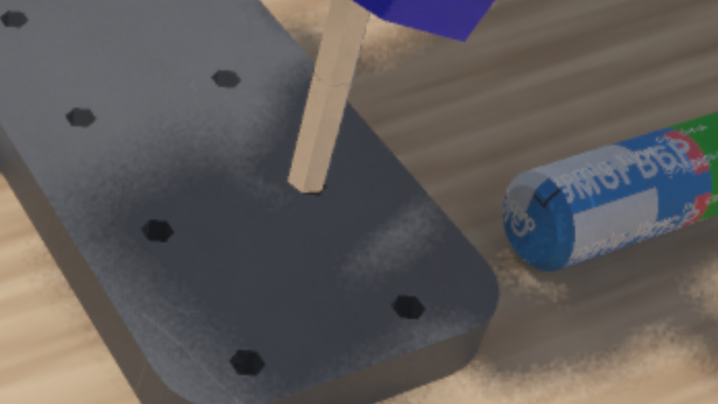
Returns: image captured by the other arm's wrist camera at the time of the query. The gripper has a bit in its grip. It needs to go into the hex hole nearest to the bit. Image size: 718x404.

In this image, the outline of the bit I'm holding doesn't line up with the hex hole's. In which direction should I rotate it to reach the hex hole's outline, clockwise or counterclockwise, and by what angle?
Clockwise, 15°.
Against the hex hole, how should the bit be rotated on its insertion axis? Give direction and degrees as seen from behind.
Clockwise 15°
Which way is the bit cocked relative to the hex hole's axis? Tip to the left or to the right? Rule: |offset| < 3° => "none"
none
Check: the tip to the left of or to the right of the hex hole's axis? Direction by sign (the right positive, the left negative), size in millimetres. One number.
2.3
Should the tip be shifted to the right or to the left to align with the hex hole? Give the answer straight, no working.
left
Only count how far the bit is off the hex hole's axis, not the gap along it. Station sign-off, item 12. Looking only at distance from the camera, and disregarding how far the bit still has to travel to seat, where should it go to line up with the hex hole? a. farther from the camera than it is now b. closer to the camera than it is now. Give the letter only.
b
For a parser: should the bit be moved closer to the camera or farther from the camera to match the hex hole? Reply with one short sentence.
It should be moved closer to the camera.
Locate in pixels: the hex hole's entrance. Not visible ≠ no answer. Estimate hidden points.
(247, 362)
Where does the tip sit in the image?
(306, 181)
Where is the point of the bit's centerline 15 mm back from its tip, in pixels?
(329, 92)
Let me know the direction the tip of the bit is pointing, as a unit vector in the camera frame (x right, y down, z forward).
[-0.07, 0.60, 0.80]
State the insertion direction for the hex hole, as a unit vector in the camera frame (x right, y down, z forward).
[-0.06, 0.62, 0.78]
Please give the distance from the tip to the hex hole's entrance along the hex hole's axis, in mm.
36.6 mm
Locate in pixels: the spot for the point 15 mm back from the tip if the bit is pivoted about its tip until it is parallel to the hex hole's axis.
(328, 90)
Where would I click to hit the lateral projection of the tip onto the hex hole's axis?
(287, 186)
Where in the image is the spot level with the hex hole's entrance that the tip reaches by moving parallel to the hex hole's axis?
(263, 357)
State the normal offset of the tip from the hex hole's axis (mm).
2.9 mm
